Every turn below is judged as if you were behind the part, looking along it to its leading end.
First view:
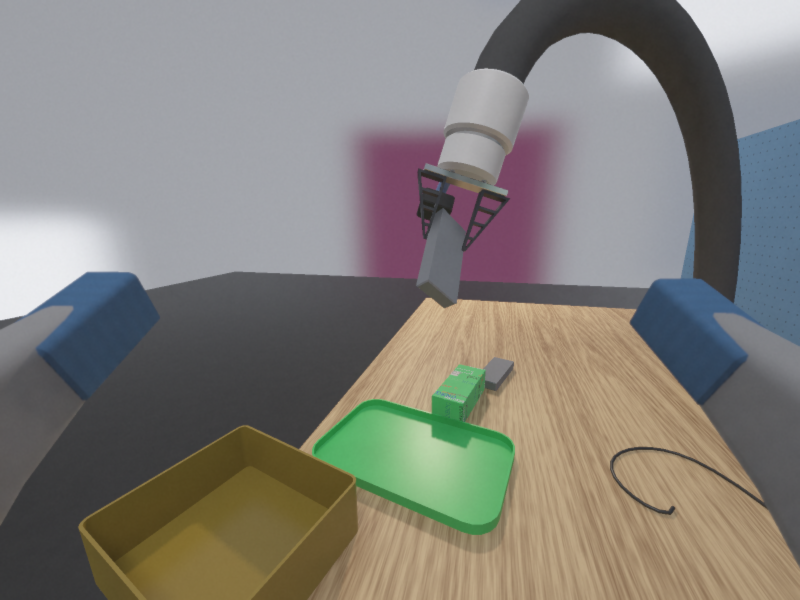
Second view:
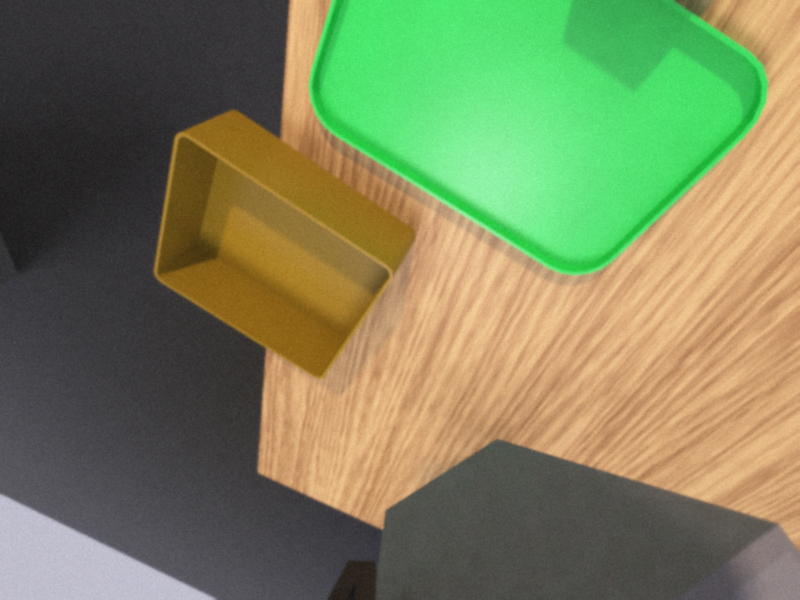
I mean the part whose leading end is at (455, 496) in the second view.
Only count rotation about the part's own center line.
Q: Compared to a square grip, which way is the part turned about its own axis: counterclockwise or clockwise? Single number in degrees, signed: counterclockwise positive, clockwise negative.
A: 31
